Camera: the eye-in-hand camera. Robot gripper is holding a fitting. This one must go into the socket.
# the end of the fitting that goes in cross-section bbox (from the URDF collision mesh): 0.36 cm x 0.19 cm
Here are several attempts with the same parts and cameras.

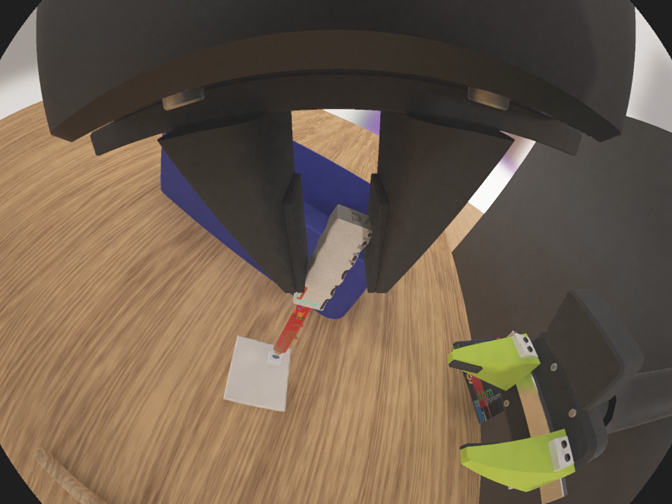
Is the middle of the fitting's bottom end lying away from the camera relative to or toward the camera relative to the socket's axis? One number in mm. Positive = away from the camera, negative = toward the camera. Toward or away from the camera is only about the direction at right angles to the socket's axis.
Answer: 0
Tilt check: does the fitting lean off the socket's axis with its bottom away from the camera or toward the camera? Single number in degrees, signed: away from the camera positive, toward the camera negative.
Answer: -0.1
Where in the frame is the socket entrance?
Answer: x=275, y=356
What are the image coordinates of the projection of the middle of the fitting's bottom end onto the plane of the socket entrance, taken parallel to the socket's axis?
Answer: x=275, y=356

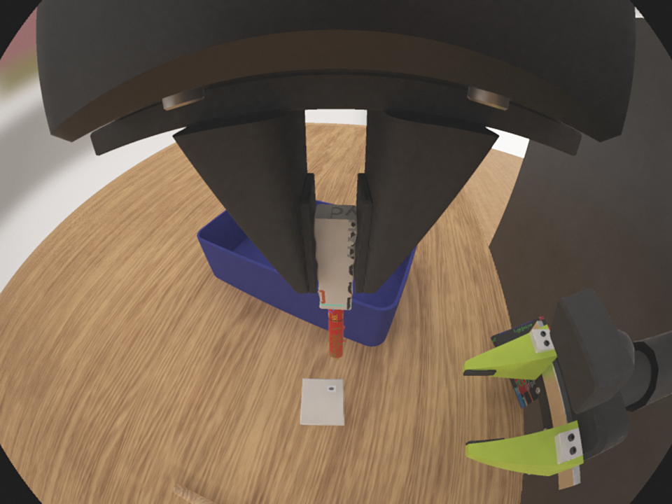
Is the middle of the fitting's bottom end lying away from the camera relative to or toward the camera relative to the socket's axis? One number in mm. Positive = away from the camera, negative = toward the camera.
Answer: 0
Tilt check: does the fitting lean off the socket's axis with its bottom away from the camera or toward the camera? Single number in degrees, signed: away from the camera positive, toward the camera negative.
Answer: 0.0
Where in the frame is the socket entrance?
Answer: x=331, y=388
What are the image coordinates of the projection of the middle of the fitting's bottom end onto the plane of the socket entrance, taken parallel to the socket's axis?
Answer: x=335, y=388

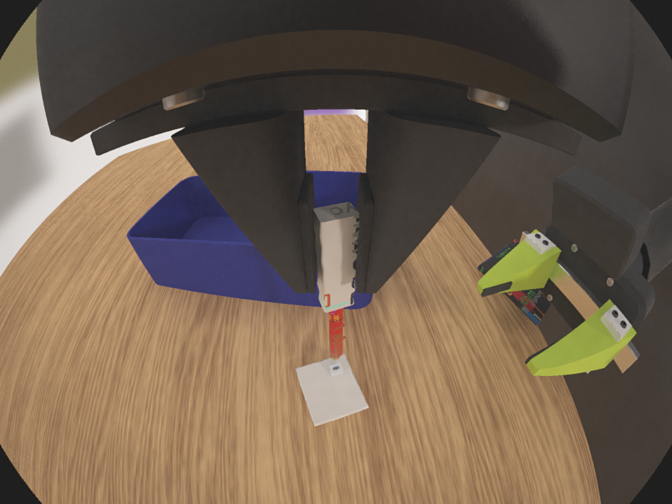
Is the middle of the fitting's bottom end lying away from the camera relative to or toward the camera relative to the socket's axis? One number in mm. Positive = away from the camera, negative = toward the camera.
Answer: 0
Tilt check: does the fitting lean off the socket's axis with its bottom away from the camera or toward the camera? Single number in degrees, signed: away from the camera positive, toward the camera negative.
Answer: -0.1
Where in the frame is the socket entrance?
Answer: x=336, y=367
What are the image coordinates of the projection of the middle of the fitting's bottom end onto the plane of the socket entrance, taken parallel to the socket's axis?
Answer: x=336, y=367

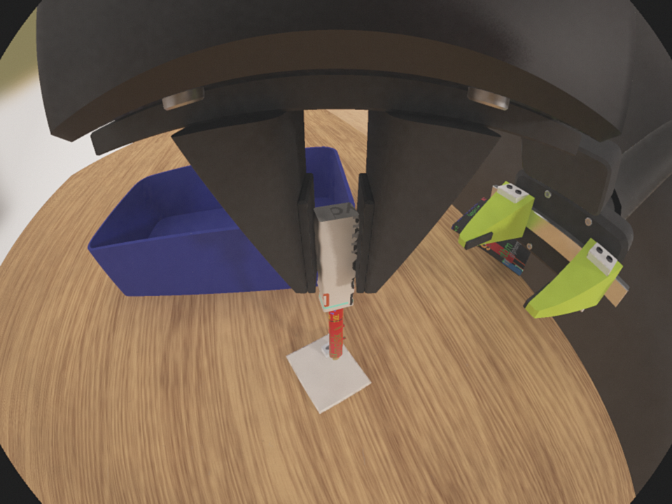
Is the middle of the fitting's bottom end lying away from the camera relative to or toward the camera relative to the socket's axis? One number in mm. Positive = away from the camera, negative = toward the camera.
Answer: -6
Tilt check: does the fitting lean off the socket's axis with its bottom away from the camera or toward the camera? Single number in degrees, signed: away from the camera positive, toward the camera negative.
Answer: -3.3
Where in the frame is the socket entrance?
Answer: x=328, y=347
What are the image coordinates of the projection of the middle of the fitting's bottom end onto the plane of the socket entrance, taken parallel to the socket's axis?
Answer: x=335, y=358

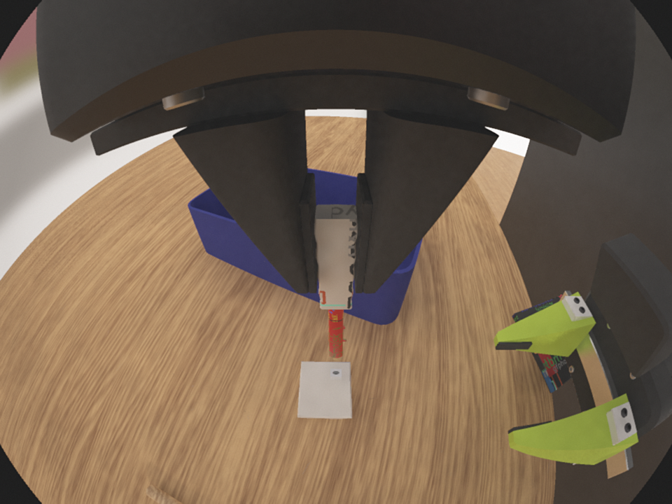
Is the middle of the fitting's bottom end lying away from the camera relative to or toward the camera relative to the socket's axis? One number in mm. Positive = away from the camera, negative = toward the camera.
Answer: 0
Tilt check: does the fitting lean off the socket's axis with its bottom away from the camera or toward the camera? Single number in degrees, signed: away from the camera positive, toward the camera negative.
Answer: 0.0
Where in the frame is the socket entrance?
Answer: x=335, y=372
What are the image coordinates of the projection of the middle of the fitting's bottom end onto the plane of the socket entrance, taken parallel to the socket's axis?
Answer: x=335, y=372

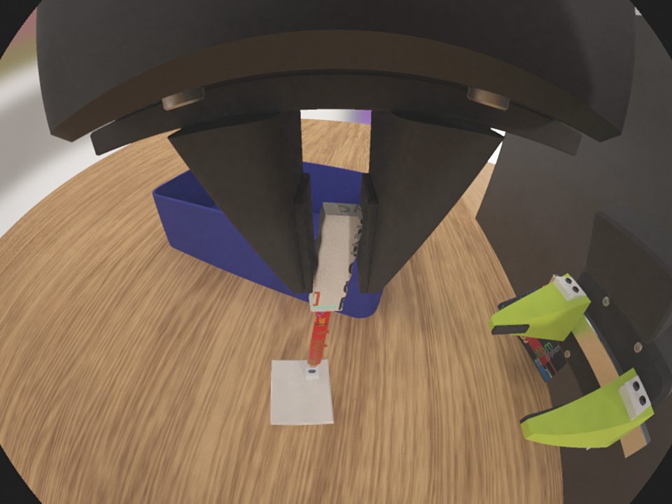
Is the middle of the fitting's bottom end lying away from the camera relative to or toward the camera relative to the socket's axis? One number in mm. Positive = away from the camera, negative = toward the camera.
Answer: 1
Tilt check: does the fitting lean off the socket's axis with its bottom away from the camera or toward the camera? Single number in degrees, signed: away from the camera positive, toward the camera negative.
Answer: -2.0
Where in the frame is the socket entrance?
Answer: x=312, y=371
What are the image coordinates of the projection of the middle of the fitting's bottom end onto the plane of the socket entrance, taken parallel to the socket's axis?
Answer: x=313, y=369
